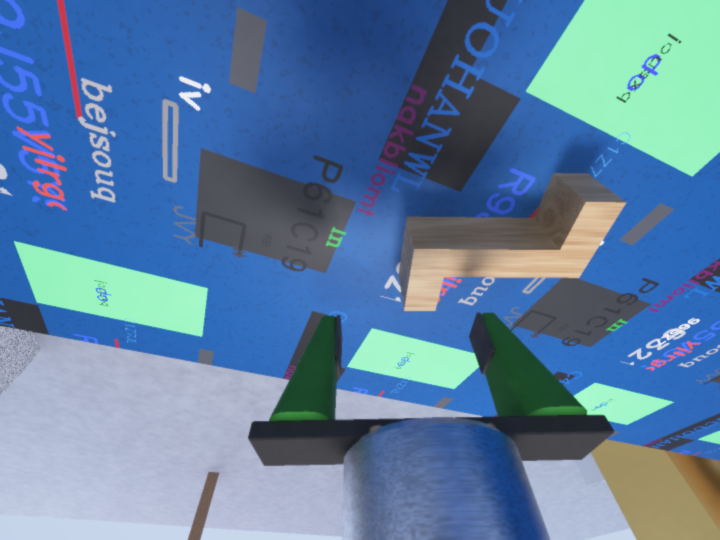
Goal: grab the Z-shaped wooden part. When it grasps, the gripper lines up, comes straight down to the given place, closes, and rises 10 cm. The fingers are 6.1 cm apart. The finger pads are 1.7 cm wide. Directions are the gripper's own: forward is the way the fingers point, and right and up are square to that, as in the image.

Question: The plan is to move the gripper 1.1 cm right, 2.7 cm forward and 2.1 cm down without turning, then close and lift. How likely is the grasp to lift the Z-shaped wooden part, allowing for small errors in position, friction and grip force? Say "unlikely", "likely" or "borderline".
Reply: borderline

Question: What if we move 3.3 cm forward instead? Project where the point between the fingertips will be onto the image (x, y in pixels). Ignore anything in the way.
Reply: [399, 278]

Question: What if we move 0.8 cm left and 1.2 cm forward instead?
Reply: [387, 306]

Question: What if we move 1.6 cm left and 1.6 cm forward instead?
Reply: [371, 301]

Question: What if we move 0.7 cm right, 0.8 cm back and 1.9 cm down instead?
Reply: [421, 363]

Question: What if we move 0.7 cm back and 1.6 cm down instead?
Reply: [405, 358]

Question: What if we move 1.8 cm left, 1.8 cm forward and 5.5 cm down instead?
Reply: [367, 361]

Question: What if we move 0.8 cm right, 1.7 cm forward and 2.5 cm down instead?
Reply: [414, 330]
